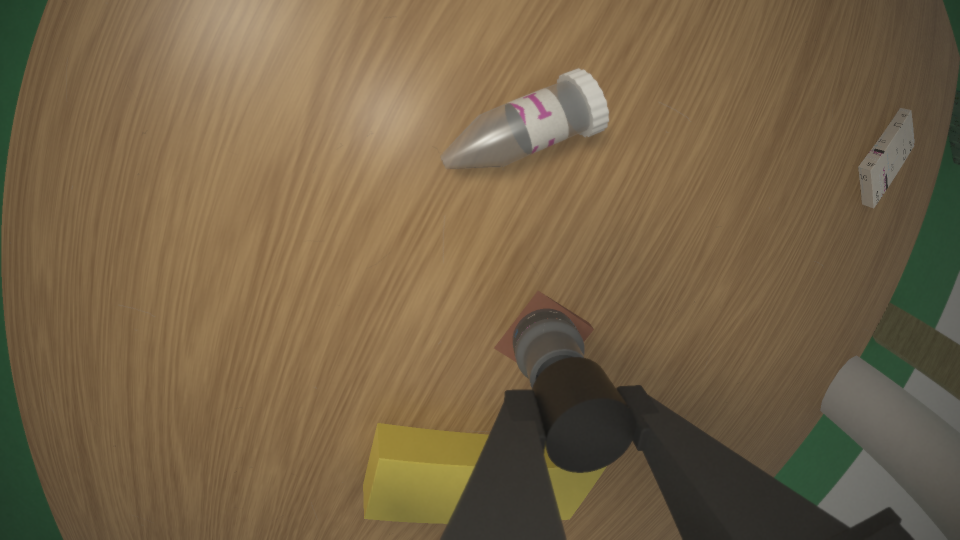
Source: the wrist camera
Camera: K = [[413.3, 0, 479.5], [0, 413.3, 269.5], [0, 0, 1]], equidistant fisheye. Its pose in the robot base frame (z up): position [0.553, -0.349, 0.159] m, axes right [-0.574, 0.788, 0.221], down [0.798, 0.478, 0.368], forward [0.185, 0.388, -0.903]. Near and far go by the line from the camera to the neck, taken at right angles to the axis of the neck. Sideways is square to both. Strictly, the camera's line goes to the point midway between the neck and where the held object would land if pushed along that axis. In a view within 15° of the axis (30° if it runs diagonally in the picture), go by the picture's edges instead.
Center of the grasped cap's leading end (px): (569, 391)
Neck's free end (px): (560, 377)
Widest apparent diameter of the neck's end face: 59 px
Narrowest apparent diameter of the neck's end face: 50 px
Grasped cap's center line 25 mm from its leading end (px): (590, 433)
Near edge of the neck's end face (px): (550, 353)
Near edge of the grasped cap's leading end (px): (556, 360)
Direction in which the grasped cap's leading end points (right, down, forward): [-0.05, -0.24, 0.97]
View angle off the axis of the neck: 31°
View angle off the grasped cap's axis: 35°
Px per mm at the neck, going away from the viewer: 2.2
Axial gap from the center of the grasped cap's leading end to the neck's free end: 18.0 mm
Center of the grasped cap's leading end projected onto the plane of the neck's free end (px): (559, 368)
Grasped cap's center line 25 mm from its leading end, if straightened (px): (587, 433)
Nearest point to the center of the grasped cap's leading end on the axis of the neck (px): (570, 401)

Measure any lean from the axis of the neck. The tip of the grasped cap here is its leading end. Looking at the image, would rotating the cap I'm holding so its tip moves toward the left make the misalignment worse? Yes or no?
Yes

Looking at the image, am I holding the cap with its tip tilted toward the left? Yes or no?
Yes

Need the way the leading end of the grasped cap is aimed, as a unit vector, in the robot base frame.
[0.02, 0.22, -0.98]

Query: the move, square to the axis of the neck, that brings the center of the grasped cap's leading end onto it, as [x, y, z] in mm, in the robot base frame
[3.0, 2.7, 0.7]

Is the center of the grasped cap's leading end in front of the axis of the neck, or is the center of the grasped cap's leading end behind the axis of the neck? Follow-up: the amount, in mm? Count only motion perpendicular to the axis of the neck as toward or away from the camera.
In front, 3.9 mm

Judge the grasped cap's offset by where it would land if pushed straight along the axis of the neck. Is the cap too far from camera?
No

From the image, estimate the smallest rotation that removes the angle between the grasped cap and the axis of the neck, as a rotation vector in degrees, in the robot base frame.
[1, 1, 0]

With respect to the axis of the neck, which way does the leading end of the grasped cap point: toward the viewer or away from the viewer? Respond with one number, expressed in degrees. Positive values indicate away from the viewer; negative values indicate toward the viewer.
-1

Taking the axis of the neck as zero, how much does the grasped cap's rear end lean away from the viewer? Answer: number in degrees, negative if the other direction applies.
1

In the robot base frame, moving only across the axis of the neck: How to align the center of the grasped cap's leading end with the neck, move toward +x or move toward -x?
+x
